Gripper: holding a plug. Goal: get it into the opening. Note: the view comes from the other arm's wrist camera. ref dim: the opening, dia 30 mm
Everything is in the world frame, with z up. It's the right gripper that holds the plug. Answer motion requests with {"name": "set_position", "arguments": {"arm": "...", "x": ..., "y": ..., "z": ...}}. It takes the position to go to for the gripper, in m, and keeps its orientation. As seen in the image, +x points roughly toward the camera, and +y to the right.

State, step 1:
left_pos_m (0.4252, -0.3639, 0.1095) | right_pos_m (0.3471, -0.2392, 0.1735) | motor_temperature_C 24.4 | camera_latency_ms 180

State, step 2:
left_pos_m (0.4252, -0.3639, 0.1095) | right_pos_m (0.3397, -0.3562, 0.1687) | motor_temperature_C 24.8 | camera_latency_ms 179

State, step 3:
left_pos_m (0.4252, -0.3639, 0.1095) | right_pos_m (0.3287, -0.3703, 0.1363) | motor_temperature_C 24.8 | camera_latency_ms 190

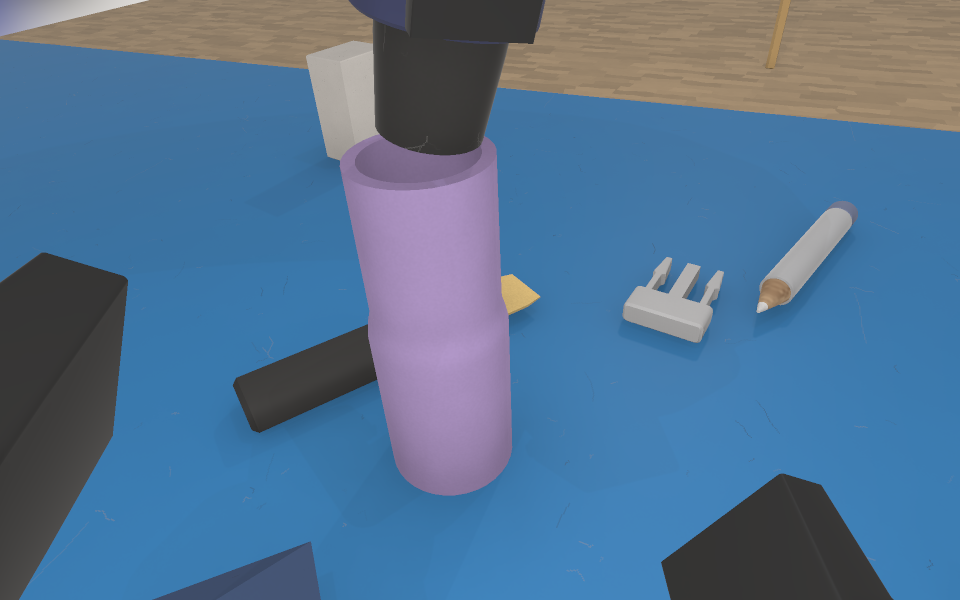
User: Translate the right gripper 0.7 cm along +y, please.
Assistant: {"name": "set_position", "arguments": {"arm": "right", "x": 0.3287, "y": -0.3633, "z": 0.1363}}
